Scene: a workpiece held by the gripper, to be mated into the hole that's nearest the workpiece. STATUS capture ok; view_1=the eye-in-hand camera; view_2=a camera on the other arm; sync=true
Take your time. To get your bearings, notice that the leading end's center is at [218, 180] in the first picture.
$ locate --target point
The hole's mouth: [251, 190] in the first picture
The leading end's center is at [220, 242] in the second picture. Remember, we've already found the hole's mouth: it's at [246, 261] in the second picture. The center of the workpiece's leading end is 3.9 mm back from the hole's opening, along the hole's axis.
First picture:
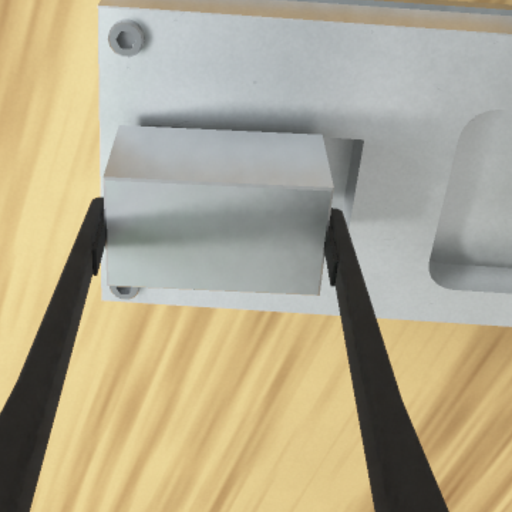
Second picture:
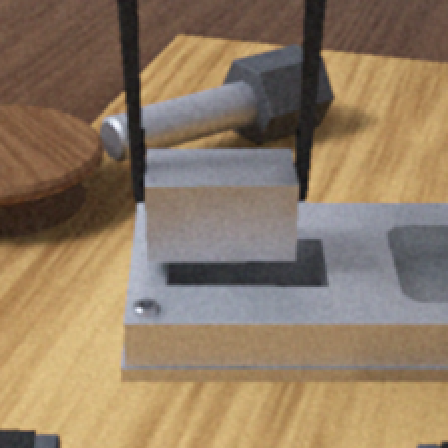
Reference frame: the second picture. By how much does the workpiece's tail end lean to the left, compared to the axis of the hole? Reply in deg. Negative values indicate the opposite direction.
0.0

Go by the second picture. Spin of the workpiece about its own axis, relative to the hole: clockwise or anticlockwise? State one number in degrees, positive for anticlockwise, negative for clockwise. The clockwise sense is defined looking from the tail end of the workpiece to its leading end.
+1.3

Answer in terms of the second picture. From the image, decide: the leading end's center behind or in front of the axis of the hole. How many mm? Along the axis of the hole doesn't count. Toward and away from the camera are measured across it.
Behind, 3.6 mm
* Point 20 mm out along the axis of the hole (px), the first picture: [252, 240]
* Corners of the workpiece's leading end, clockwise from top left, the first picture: [121, 126], [319, 135], [308, 231], [123, 222]
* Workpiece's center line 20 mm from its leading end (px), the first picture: [216, 230]
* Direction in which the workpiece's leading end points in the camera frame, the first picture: [0.02, -0.52, 0.85]
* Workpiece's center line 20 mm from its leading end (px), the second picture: [220, 176]
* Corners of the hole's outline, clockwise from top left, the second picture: [168, 238], [321, 239], [329, 286], [165, 286]
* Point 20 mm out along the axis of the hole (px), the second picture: [247, 196]
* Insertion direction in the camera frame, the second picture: [-0.02, 0.85, 0.53]
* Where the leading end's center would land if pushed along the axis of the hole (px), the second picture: [220, 255]
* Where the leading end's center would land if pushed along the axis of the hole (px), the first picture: [218, 172]
